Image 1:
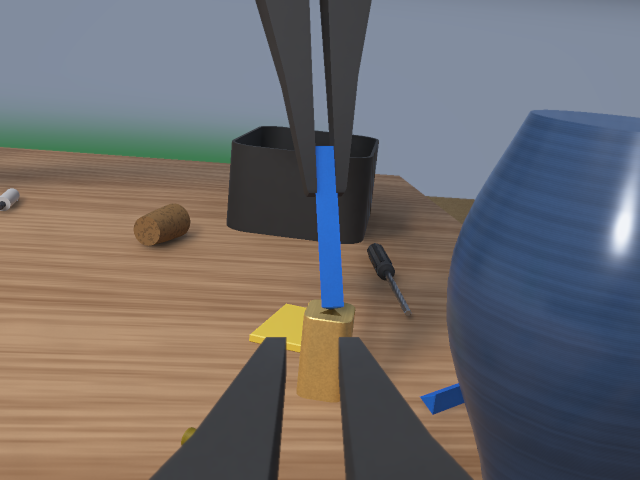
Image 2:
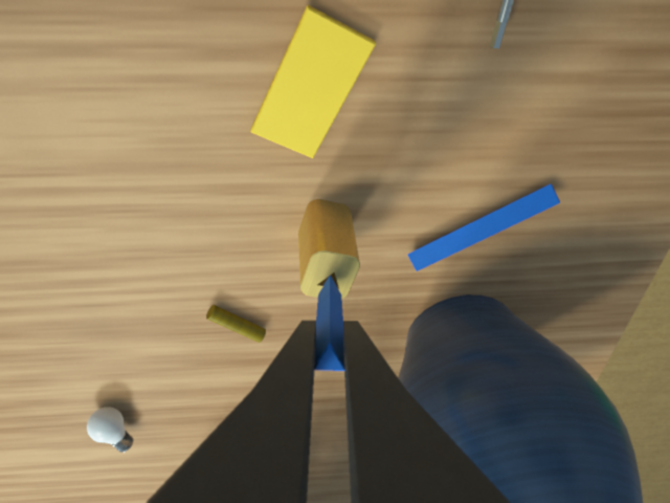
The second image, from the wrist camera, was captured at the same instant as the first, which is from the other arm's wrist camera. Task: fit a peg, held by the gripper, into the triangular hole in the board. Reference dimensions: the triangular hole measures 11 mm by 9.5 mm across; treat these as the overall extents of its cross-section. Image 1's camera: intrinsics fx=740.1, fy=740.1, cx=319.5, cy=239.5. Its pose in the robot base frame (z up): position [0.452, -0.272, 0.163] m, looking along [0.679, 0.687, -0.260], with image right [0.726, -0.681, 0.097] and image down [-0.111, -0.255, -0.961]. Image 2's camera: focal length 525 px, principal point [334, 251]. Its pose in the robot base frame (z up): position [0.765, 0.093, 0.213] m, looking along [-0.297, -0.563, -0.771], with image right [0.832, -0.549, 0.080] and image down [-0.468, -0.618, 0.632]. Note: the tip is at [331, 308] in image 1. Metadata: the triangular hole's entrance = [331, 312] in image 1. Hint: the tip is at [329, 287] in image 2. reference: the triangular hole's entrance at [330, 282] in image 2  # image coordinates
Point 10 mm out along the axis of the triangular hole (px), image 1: [333, 292]
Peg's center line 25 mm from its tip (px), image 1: [328, 255]
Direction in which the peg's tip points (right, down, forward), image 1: [0.05, 0.98, -0.18]
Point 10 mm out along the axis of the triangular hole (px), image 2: [331, 297]
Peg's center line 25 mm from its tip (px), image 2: [329, 305]
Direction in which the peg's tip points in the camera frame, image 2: [-0.01, -0.22, 0.98]
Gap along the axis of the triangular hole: 2.4 mm
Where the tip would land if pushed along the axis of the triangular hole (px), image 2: [329, 283]
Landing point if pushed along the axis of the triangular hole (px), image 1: [331, 313]

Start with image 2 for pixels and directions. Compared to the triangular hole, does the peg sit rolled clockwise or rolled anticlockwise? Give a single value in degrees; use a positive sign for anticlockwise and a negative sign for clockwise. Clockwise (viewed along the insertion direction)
15.8

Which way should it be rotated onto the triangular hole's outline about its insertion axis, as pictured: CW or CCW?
CW

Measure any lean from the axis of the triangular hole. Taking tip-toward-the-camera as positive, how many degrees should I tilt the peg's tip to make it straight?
26.9 degrees

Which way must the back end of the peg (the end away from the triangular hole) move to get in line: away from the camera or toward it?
Away from the camera

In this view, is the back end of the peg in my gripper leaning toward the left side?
Yes

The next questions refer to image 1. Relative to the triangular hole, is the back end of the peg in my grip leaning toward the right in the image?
No

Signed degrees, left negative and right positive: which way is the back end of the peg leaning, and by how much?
-9.3°
